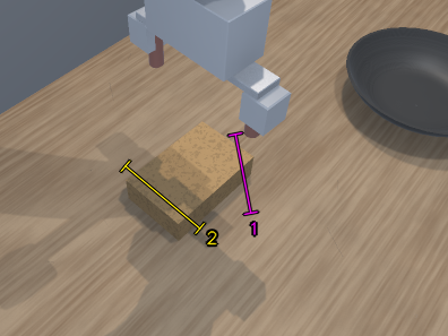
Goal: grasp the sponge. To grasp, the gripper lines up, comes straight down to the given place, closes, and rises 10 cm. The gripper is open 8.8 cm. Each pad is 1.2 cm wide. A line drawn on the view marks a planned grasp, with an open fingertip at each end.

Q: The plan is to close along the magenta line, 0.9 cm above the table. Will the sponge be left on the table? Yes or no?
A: Yes
